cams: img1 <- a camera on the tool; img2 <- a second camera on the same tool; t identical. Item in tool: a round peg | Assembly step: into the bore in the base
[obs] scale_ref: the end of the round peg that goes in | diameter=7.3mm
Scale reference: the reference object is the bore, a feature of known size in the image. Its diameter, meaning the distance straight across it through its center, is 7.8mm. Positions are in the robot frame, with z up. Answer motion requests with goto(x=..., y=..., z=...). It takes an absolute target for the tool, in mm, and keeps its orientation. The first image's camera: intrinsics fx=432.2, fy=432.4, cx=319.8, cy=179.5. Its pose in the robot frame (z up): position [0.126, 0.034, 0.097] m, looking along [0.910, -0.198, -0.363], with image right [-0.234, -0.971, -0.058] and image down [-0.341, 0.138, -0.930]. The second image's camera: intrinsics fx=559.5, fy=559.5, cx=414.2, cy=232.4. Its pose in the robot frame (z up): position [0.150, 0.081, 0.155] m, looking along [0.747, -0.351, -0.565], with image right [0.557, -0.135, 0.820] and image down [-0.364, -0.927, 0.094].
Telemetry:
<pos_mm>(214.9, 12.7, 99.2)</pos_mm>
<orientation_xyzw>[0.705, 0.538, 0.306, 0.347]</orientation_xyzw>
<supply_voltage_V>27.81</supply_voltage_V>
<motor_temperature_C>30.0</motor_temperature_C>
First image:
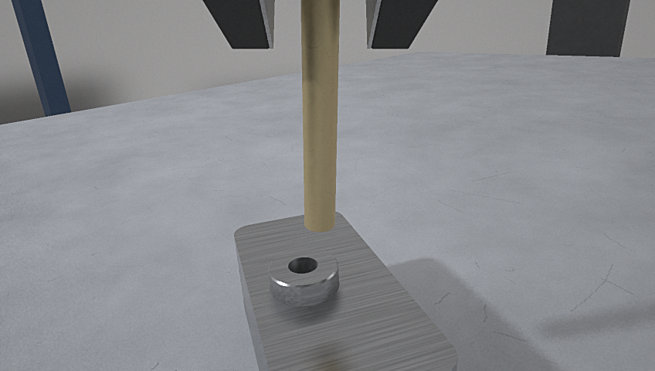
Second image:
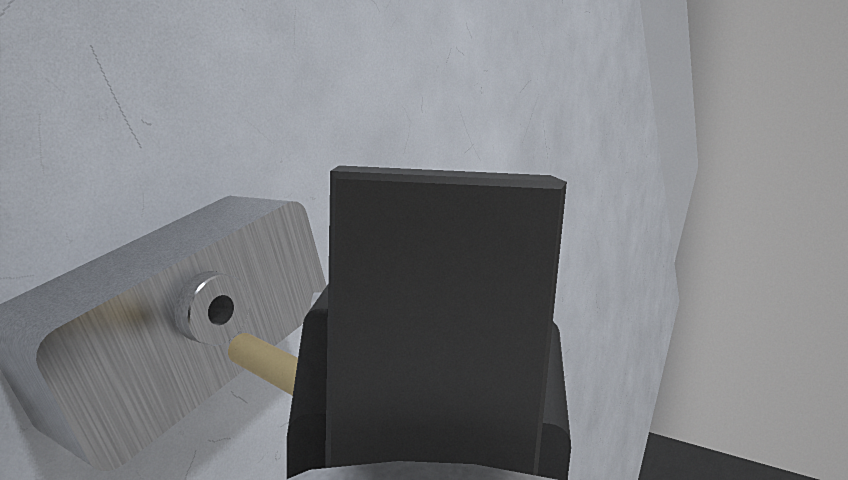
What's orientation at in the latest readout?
[0.705, 0.538, 0.306, 0.347]
